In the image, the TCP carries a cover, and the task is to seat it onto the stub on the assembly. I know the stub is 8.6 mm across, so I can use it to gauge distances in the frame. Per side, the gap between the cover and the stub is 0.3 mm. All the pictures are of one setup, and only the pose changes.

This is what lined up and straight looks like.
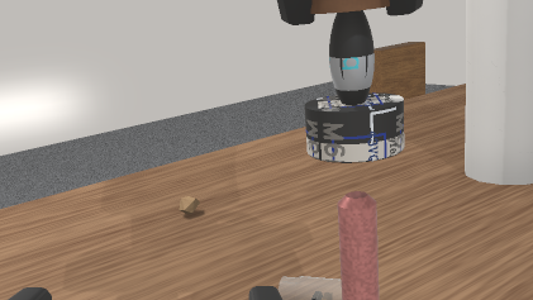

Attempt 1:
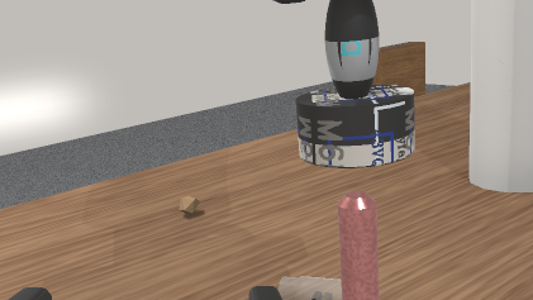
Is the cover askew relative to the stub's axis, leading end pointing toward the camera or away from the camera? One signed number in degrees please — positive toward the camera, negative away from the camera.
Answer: 0

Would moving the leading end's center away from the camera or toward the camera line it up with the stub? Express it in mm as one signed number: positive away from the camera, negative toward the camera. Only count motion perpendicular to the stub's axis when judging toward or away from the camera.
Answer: +20.0

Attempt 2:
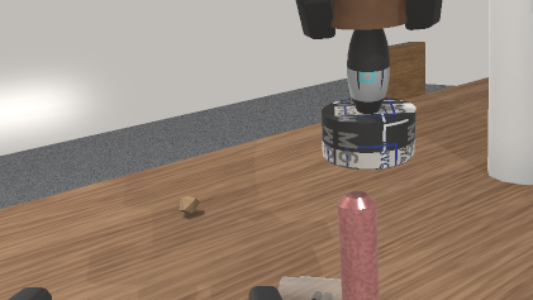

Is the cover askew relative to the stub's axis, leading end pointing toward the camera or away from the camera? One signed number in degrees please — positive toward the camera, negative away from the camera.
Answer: -5

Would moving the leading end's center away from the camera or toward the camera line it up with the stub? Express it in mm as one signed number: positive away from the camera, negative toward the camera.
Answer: -8.3

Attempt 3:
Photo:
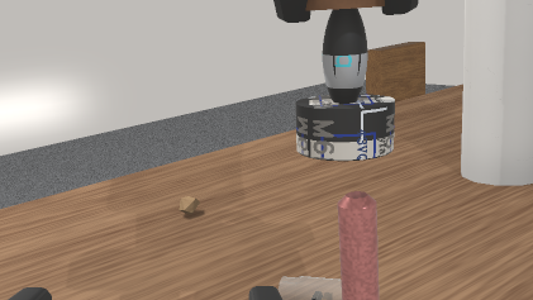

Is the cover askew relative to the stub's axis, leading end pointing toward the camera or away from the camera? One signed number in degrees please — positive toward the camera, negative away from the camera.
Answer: +2

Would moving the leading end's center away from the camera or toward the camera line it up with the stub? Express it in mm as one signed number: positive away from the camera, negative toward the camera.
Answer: +0.8

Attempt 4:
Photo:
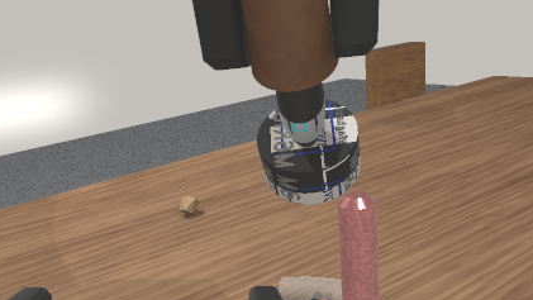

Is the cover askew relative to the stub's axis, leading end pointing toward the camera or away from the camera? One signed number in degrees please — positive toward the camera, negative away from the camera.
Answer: -33

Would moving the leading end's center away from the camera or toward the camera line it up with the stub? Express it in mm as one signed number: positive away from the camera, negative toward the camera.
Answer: +2.9

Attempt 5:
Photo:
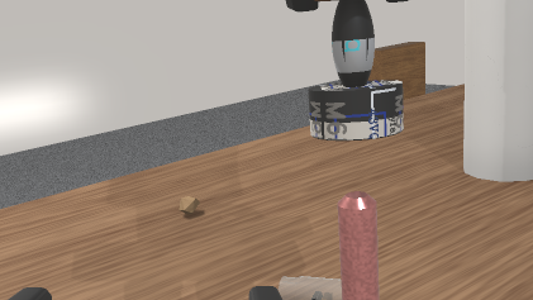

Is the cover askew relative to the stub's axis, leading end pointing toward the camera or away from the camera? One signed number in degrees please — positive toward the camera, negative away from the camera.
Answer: +4

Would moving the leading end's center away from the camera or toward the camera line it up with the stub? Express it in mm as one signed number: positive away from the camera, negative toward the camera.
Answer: -7.0

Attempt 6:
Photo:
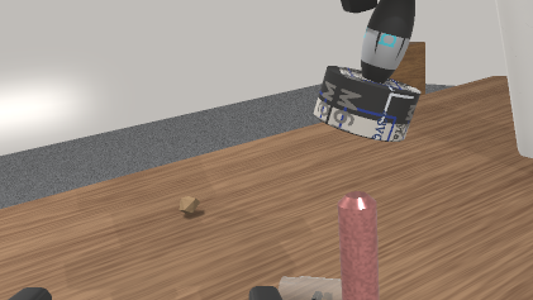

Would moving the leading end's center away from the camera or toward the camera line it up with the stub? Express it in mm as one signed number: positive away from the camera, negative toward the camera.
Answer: -4.0

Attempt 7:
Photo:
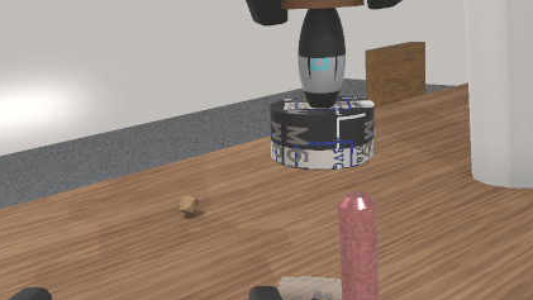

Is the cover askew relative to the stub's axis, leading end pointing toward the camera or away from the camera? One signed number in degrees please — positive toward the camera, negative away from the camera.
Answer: 0

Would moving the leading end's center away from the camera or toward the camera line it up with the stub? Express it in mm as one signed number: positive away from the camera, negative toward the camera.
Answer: +8.6
